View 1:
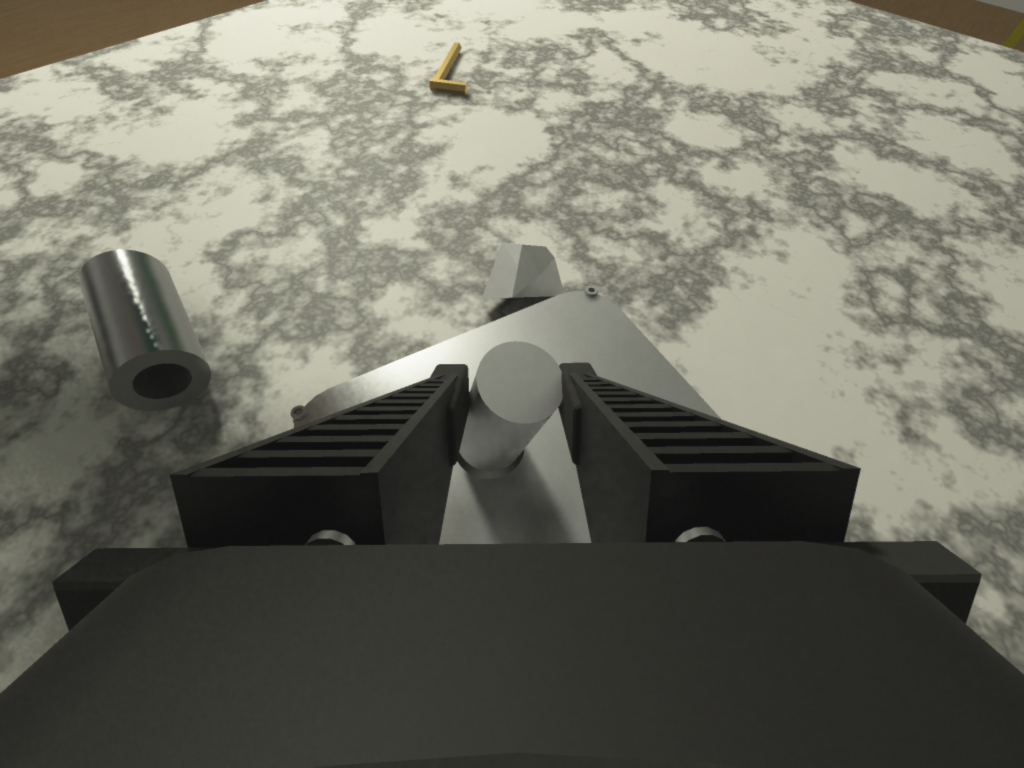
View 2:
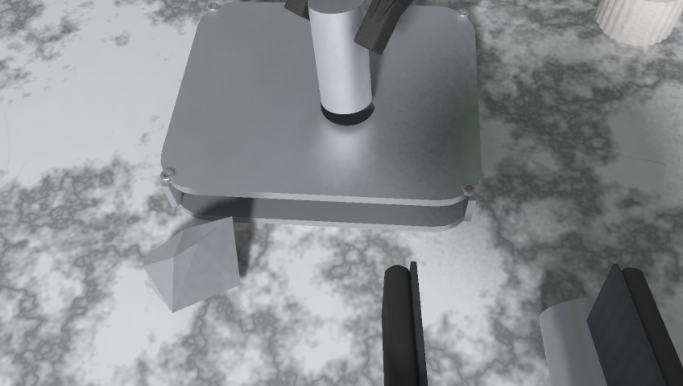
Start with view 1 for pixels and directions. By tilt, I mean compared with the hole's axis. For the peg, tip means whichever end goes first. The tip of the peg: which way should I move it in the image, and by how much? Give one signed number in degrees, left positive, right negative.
-10°
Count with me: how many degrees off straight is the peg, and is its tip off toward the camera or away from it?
10 degrees, away from the camera.
